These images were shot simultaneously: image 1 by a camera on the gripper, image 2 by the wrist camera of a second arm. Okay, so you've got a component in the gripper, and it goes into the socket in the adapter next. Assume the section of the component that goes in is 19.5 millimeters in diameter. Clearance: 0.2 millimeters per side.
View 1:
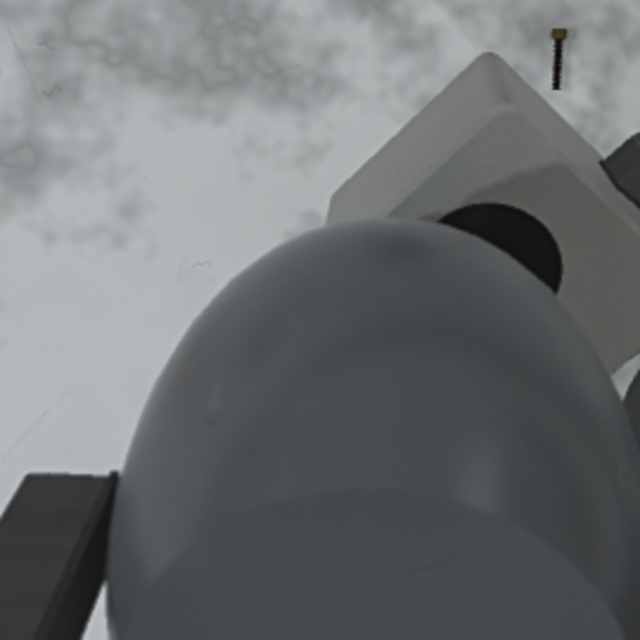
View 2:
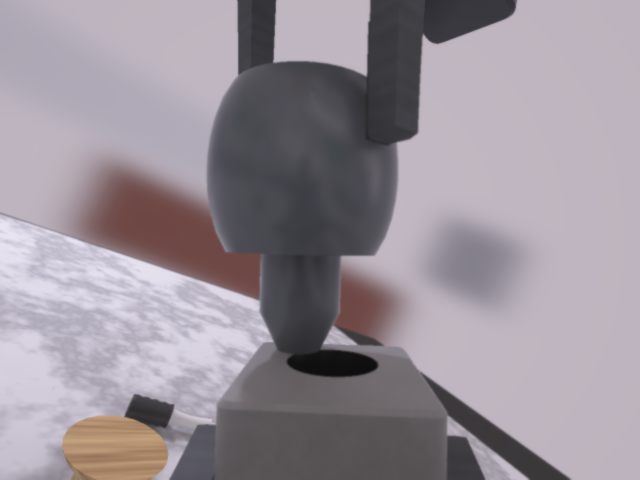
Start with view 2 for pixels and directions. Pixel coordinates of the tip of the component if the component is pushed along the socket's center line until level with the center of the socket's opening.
(298, 348)
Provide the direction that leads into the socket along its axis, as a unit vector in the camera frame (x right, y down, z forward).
[-0.03, 1.00, -0.02]
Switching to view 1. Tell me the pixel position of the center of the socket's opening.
(487, 271)
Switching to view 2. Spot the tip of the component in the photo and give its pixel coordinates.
(298, 348)
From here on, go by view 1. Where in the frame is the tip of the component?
(393, 265)
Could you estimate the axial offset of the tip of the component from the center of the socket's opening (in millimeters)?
0.1 mm
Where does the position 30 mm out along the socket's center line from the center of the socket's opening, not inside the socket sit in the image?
(510, 416)
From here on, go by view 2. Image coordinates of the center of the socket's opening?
(332, 361)
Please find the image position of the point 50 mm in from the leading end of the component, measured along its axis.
(304, 143)
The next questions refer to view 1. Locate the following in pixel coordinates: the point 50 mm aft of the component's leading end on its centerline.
(380, 566)
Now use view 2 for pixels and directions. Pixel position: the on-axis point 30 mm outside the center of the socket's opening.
(336, 223)
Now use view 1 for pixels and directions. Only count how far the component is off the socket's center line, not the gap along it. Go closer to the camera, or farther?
Farther.
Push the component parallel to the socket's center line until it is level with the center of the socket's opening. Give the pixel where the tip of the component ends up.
(393, 264)
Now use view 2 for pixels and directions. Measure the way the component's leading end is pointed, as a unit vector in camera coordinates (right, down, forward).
[-0.03, 1.00, -0.02]
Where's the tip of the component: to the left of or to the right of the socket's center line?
Left
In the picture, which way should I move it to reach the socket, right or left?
right
